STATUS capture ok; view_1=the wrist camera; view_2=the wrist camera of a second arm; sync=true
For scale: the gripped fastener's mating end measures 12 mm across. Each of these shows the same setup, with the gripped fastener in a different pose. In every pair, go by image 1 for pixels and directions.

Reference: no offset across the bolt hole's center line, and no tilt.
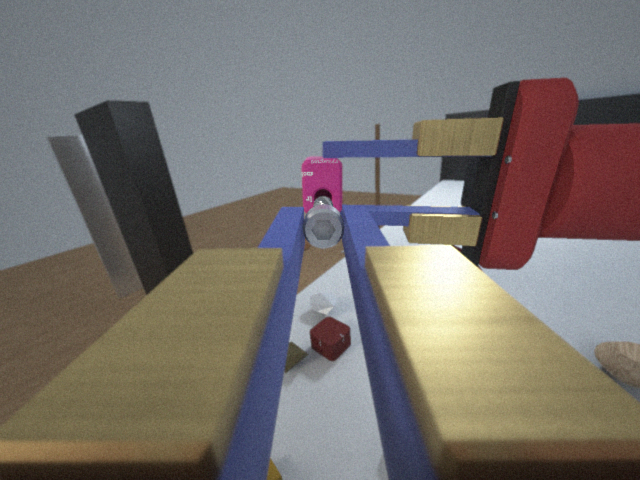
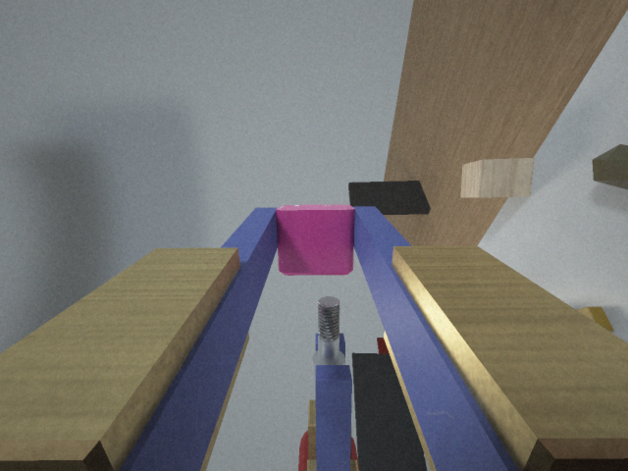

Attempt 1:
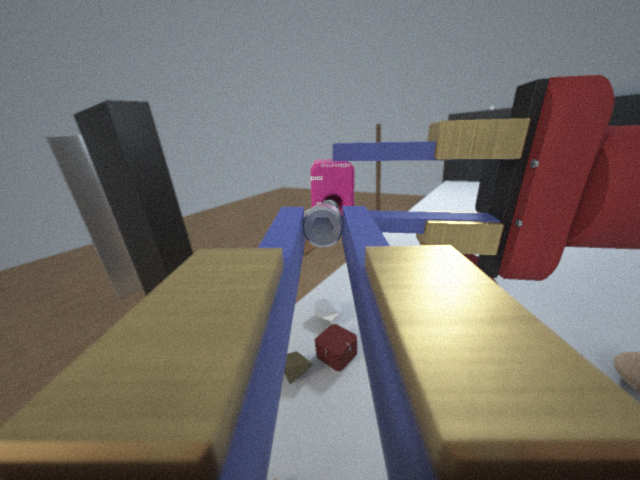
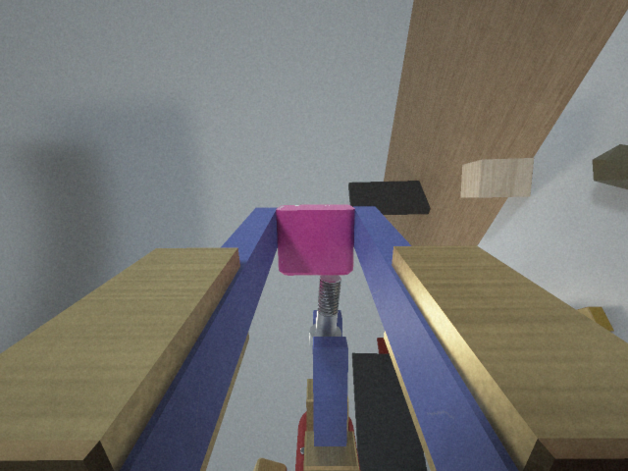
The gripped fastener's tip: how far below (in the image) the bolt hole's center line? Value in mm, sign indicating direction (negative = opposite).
+1.1
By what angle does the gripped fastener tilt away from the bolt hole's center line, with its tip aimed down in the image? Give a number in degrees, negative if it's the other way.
+4
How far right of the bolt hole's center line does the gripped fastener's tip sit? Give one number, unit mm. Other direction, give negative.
-2.7
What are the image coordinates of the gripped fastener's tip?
(329, 209)

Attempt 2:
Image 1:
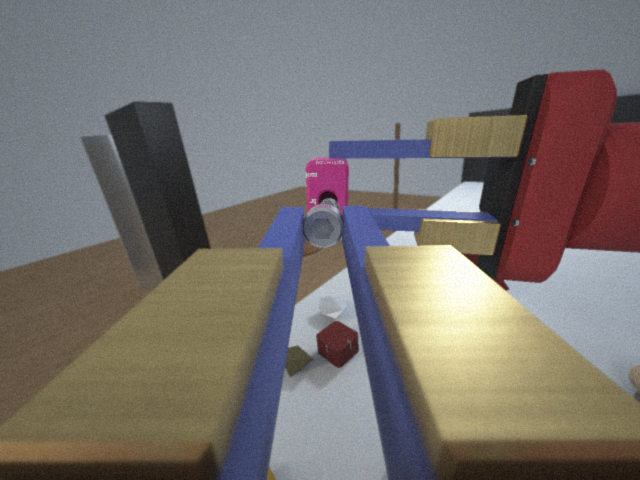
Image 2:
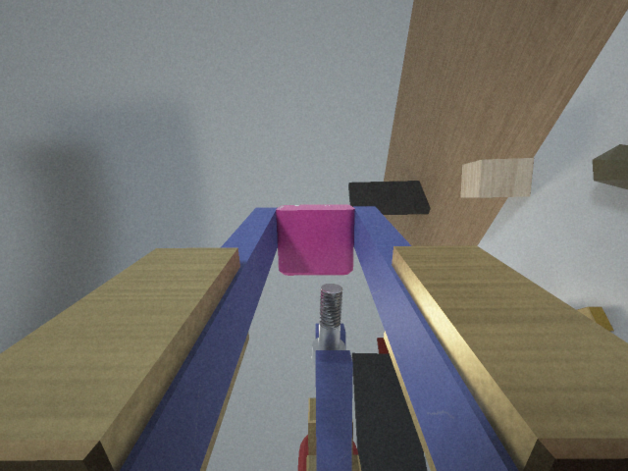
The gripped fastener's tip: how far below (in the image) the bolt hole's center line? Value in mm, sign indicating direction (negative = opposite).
+1.3
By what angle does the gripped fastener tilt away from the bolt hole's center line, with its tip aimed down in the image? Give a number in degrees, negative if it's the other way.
+2
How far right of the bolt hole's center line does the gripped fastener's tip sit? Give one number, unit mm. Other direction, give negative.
+1.4
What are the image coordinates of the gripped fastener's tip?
(329, 207)

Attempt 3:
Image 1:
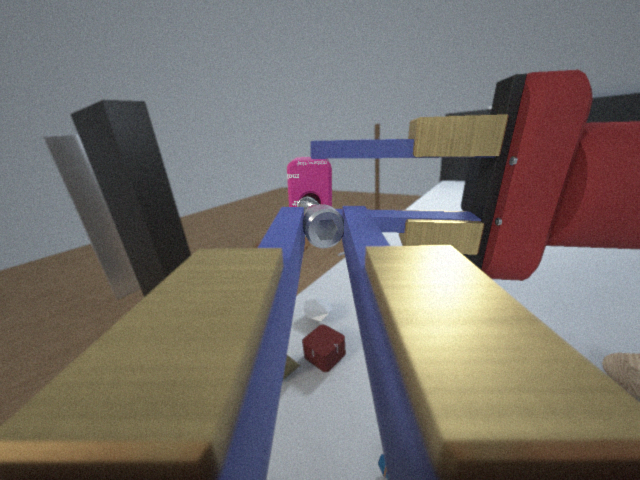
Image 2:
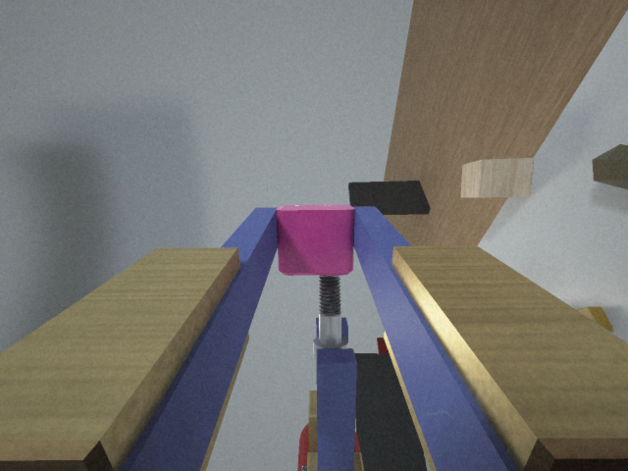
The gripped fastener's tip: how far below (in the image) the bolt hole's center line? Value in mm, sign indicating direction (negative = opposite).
+0.5
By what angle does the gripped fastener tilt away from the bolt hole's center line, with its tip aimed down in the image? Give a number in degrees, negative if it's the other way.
0
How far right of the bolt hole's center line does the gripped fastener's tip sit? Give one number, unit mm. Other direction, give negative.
-2.1
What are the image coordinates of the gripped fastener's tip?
(307, 206)

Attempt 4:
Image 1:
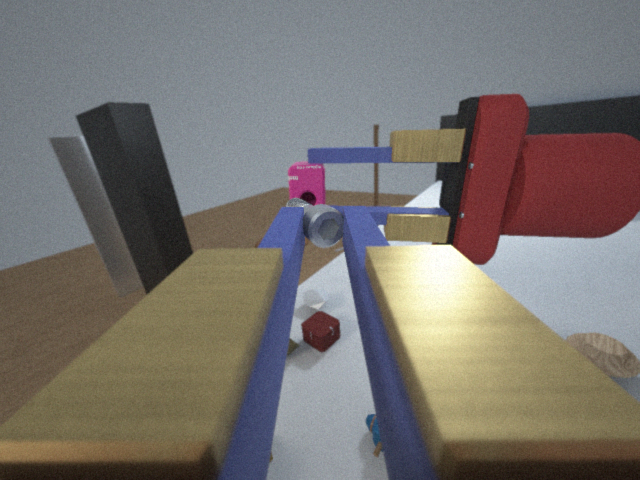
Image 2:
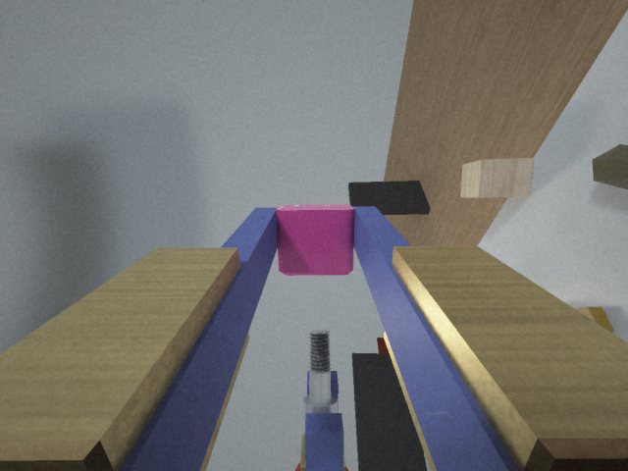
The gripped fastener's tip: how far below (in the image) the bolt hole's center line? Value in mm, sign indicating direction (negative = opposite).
-5.0
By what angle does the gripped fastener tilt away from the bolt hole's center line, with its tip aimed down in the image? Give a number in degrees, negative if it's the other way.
0
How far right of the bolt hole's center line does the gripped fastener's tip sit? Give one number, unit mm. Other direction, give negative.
-5.4
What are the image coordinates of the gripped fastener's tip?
(295, 207)

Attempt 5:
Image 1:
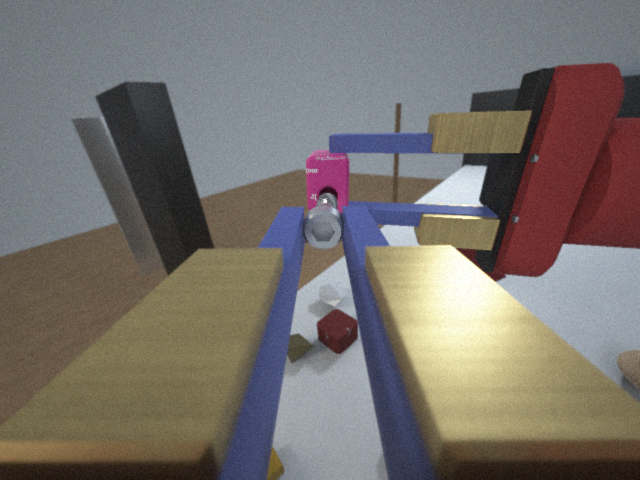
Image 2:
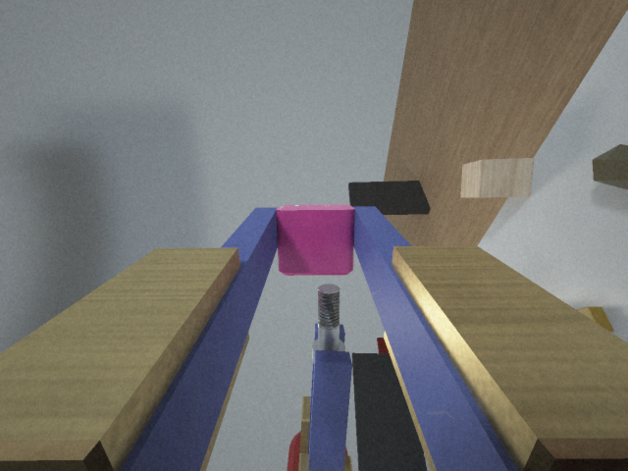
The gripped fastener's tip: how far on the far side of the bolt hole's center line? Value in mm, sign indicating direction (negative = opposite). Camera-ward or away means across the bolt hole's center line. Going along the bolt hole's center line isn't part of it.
-0.1
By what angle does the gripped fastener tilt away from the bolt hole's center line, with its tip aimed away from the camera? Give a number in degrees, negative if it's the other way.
0
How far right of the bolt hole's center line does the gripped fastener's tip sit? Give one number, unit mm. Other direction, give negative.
0.0
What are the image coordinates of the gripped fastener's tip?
(327, 202)
